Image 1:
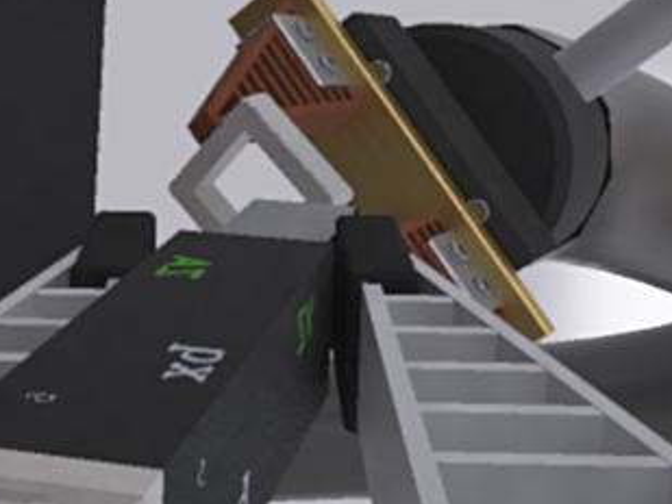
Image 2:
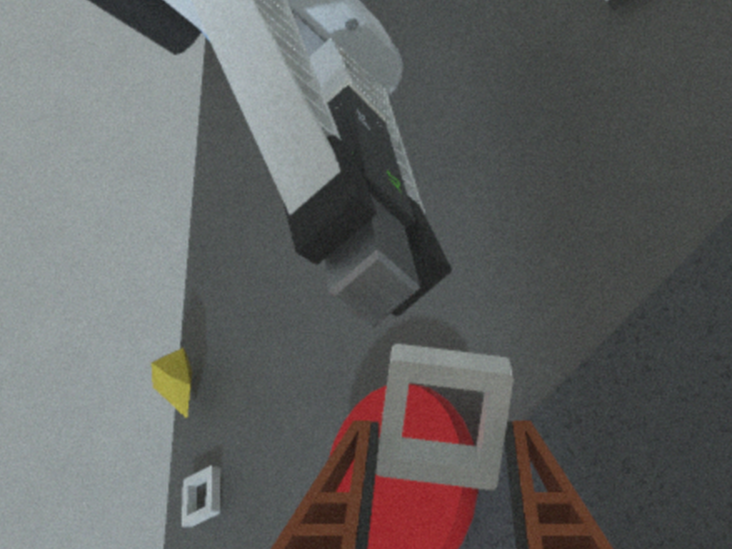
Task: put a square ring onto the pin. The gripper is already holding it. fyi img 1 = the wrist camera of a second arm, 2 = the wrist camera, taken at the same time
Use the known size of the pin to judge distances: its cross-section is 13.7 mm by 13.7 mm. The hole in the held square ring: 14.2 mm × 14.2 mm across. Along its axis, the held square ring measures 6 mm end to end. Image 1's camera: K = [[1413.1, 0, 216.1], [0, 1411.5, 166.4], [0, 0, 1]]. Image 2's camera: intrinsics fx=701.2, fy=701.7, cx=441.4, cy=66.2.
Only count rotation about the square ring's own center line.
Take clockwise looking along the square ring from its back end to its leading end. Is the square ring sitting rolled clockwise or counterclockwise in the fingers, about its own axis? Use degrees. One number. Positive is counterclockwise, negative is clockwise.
-8
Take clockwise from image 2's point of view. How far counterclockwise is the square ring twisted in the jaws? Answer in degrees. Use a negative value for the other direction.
-8
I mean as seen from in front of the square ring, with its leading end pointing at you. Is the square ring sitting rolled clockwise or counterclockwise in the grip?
counterclockwise
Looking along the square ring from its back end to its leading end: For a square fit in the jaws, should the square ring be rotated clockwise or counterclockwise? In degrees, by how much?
counterclockwise, 8 degrees
